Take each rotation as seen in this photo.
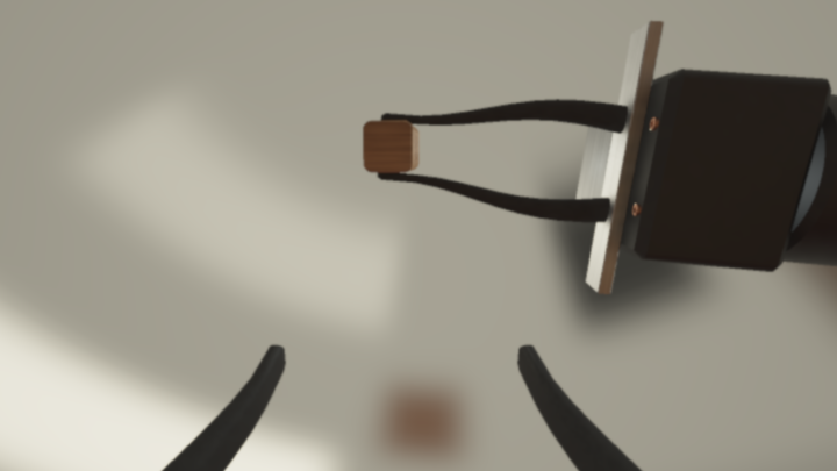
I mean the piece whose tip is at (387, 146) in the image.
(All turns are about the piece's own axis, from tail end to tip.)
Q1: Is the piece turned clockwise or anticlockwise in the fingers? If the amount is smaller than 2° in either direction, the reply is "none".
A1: Anticlockwise

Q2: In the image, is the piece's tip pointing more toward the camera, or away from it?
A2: Toward
